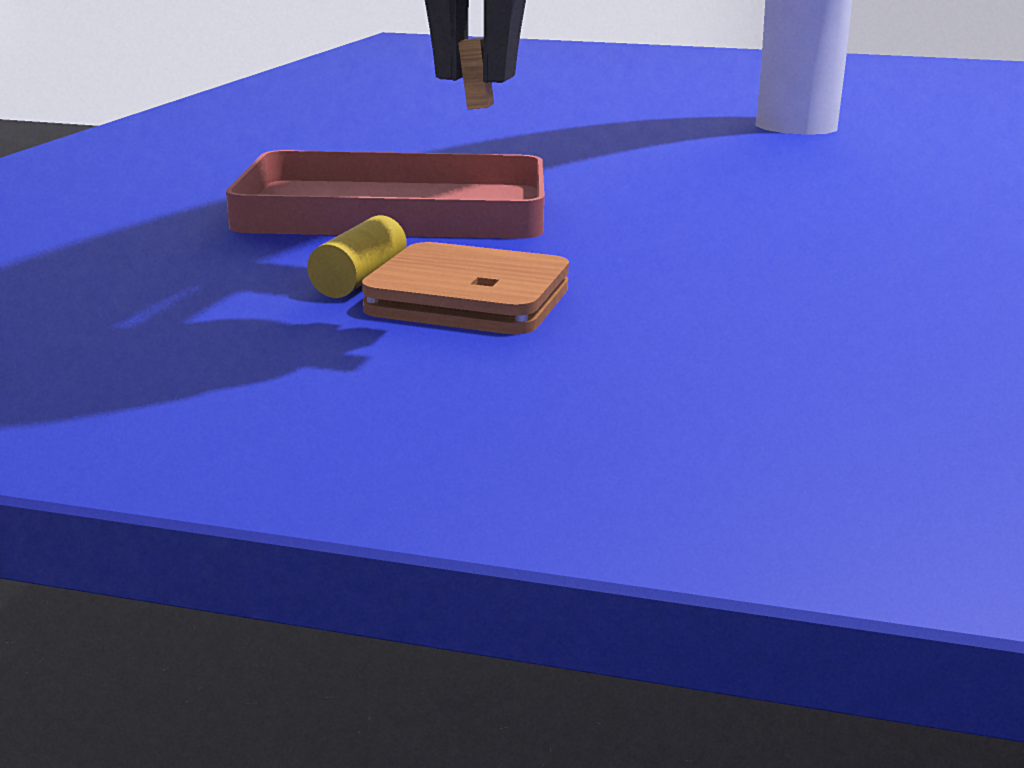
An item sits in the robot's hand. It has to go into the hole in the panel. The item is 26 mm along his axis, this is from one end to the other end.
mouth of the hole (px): (484, 281)
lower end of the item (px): (480, 106)
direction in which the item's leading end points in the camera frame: [0.12, 0.92, 0.38]
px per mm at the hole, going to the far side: 0.8
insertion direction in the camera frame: [-0.02, 0.92, 0.40]
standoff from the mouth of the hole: 74.2 mm
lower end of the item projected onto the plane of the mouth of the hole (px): (479, 287)
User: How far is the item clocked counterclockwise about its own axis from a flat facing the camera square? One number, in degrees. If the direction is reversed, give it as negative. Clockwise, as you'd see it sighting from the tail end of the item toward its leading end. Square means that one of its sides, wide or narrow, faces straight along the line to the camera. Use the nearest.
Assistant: -18
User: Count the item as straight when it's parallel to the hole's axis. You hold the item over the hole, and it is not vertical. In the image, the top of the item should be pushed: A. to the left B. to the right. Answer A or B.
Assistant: B
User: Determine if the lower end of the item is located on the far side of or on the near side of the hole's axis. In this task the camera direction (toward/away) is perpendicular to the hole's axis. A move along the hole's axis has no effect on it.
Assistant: near side
